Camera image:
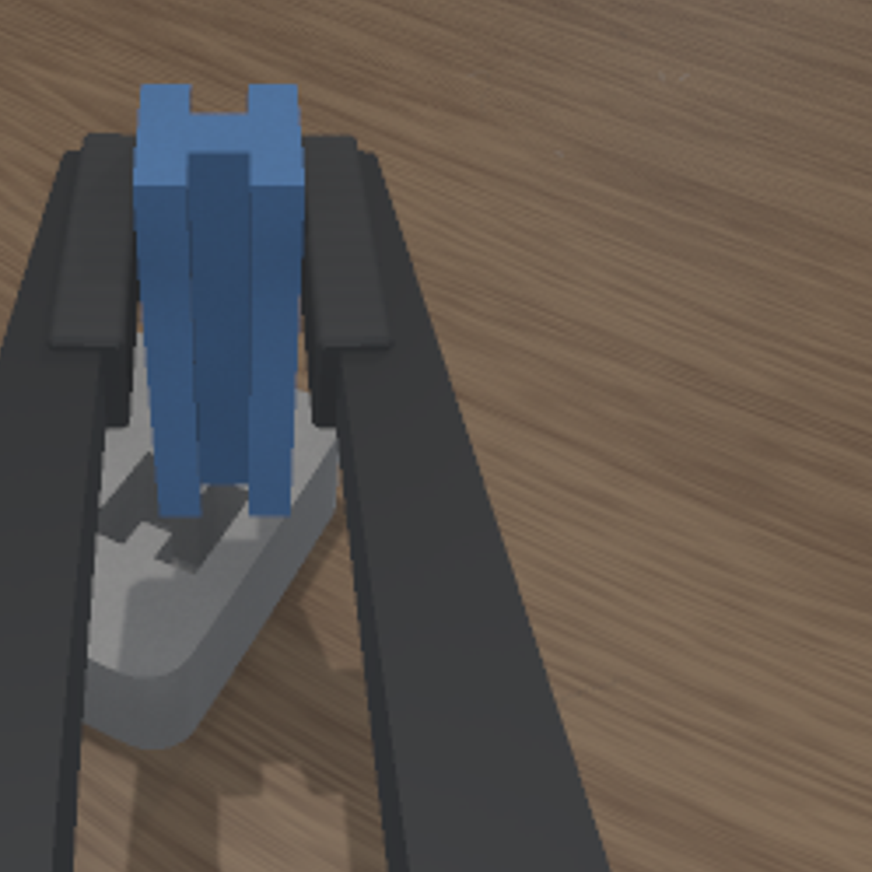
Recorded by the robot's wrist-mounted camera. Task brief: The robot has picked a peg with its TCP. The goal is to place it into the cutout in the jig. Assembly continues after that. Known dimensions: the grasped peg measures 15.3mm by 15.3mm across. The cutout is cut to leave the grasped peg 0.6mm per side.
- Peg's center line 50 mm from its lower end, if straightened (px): x=223, y=115
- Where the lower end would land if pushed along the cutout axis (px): x=225, y=541
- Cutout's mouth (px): x=170, y=510

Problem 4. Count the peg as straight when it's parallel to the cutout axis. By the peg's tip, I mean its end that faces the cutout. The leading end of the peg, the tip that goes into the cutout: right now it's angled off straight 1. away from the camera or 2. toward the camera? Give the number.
1

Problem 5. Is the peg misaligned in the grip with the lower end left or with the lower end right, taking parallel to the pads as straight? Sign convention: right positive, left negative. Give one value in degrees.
0

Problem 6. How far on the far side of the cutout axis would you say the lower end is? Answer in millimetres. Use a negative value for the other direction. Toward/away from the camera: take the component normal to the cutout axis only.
-5.7

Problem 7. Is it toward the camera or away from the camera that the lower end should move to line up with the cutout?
Away
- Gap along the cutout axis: 14.8 mm
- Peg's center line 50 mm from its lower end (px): x=219, y=152

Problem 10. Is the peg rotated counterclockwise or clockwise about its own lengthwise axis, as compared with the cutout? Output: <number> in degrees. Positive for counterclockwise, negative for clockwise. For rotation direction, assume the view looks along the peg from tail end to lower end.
28

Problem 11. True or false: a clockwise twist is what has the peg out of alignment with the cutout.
False
